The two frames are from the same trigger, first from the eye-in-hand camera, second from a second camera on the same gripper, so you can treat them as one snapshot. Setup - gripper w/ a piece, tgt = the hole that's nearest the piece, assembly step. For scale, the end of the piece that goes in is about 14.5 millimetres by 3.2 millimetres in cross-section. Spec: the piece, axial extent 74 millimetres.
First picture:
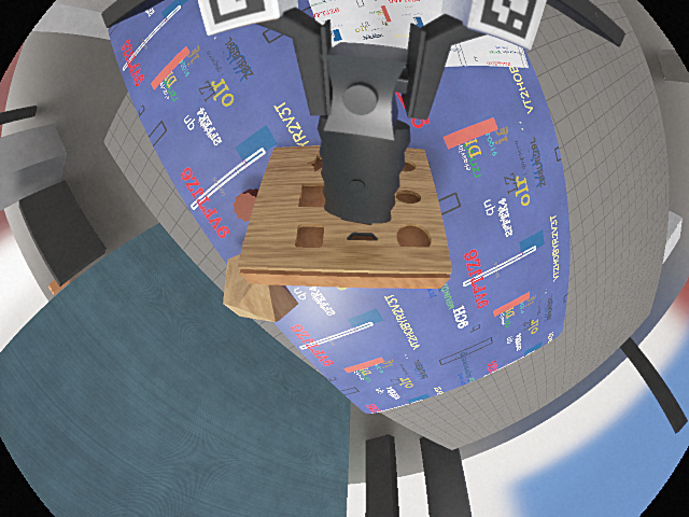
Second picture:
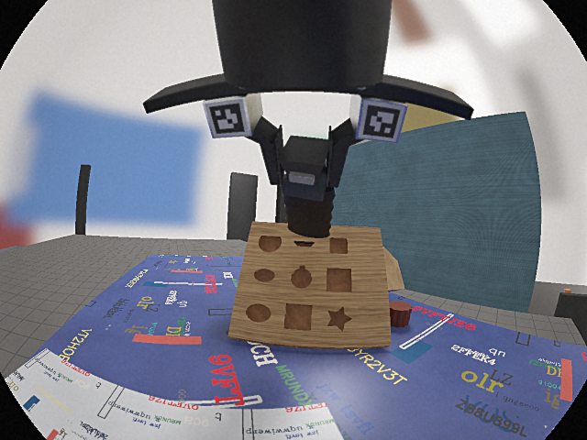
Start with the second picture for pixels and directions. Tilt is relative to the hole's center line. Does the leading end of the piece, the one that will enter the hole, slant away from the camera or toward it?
away

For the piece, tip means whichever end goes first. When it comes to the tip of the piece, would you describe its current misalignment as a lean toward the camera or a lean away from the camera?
Away

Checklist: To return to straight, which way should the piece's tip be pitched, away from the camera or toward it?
The tip should be pitched 2° toward the camera.

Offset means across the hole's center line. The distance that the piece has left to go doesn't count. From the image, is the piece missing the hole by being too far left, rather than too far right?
No

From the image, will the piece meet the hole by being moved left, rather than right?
Yes

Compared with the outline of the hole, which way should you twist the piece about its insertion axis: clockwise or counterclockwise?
Twist it counterclockwise.

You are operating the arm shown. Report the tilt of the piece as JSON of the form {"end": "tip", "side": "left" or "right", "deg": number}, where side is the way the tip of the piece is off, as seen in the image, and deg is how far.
{"end": "tip", "side": "right", "deg": 2}
